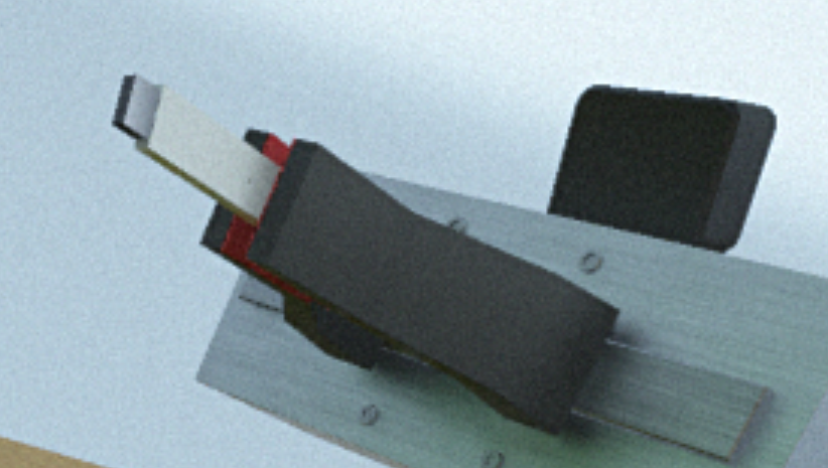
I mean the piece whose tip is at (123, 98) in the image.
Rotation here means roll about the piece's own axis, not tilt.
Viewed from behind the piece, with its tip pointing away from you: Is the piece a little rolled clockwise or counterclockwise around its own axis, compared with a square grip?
Clockwise
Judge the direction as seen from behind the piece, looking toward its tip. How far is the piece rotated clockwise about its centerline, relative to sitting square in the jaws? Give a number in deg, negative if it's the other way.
11.4
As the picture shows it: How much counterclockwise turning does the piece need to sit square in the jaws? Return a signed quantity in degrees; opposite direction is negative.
-11.4
